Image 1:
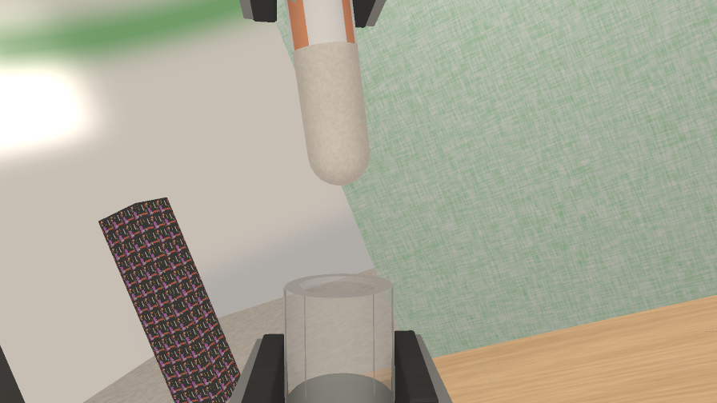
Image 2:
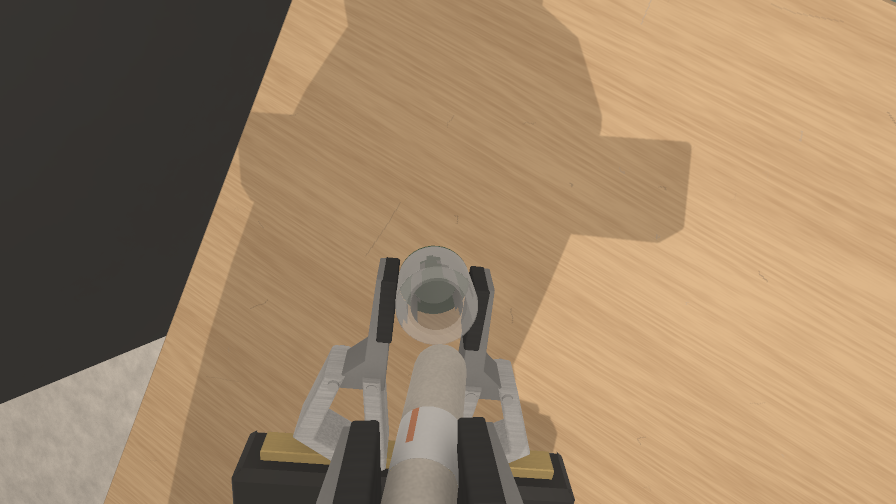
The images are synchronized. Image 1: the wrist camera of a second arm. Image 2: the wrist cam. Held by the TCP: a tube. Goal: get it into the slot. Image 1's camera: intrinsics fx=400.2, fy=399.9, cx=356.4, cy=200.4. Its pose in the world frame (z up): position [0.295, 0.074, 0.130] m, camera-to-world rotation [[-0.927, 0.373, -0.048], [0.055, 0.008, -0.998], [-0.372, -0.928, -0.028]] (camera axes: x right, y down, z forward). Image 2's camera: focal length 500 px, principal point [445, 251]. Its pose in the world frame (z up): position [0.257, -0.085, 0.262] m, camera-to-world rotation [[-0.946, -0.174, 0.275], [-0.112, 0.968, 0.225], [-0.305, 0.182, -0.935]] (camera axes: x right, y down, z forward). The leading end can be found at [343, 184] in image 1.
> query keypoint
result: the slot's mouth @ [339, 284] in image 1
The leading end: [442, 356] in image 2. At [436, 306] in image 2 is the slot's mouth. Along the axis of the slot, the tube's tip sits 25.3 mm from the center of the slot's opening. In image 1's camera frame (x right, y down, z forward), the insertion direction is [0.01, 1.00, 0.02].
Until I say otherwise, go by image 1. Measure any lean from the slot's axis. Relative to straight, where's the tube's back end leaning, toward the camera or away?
It's leaning toward the camera.
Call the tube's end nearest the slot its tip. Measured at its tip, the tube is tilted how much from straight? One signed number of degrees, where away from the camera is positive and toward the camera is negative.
+9°
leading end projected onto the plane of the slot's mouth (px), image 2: [438, 323]
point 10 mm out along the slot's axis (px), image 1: [338, 245]
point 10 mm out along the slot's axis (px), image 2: [438, 317]
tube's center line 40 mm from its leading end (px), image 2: [425, 462]
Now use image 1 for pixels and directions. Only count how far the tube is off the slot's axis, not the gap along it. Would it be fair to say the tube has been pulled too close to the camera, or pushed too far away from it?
pulled
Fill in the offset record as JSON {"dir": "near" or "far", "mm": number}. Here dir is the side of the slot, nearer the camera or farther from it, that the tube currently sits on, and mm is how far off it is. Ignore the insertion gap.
{"dir": "near", "mm": 5.7}
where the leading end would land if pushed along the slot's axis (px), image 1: [344, 289]
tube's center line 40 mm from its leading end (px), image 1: [319, 7]
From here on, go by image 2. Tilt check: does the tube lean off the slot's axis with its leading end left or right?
right
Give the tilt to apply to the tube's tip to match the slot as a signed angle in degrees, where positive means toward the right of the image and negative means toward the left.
-9°
